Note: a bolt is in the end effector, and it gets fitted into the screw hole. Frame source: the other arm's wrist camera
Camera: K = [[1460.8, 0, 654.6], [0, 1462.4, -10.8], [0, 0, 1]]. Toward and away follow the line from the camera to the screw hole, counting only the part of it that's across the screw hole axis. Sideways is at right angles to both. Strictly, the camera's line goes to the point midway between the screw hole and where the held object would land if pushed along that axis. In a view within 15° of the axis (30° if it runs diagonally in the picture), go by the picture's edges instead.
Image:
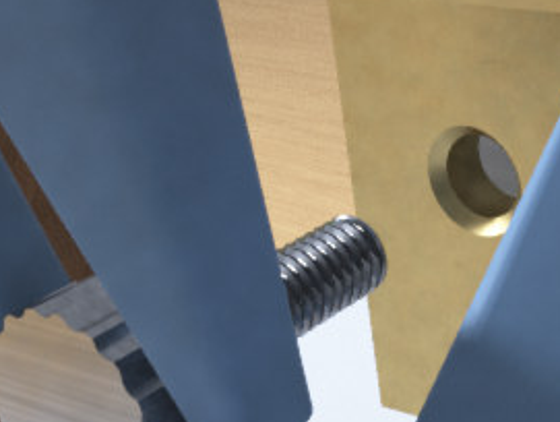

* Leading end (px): (357, 252)
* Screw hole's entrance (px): (473, 181)
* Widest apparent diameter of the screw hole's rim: 90 px
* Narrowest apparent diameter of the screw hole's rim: 65 px
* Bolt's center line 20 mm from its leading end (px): (197, 347)
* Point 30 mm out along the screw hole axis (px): (268, 303)
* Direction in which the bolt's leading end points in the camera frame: [0.51, -0.25, 0.82]
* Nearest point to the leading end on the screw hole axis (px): (355, 251)
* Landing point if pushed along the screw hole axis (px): (476, 181)
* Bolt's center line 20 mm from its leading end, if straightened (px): (197, 347)
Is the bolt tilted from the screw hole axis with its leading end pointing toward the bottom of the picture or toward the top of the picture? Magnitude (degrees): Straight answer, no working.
0°
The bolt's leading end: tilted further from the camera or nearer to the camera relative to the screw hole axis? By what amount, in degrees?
0°
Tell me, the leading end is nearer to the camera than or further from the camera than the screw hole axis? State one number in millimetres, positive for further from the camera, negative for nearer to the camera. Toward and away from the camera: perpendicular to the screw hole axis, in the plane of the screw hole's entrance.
-0.3
